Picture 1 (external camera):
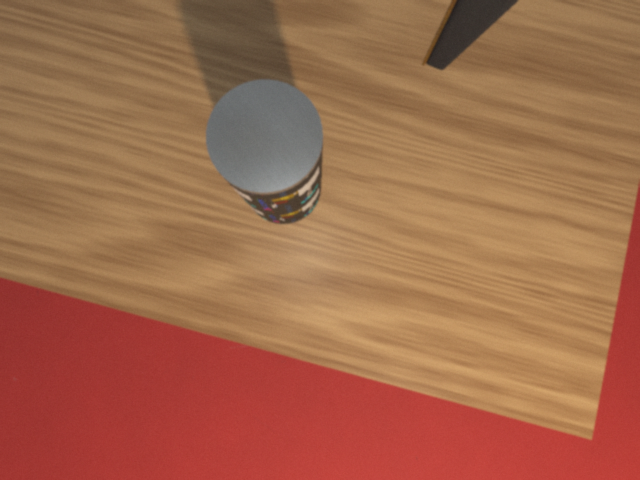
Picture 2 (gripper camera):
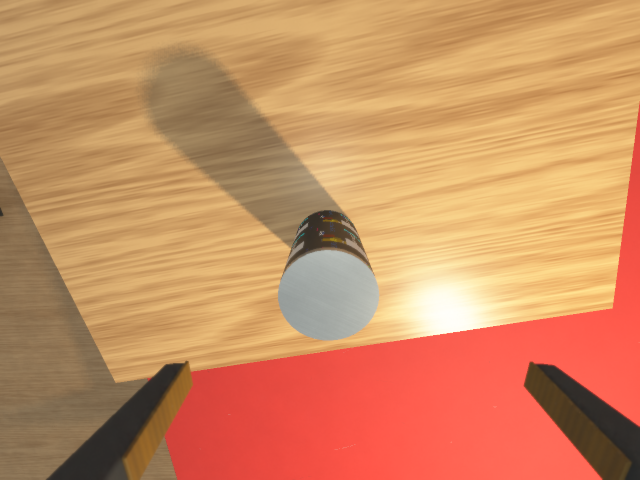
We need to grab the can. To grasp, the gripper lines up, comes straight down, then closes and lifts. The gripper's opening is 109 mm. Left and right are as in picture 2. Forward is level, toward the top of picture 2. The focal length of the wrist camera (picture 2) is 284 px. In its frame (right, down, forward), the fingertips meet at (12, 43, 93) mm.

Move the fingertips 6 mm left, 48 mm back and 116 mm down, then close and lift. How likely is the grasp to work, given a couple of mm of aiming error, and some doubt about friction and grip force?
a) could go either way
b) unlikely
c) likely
b
